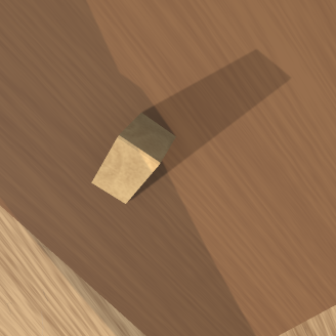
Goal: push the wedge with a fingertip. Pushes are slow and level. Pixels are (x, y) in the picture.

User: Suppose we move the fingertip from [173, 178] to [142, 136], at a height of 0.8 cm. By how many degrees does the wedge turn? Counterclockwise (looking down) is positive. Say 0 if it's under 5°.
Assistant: 36

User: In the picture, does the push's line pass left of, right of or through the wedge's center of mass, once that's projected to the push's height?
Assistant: Right of it

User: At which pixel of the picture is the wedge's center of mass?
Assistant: [134, 158]

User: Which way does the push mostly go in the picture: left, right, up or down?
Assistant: up
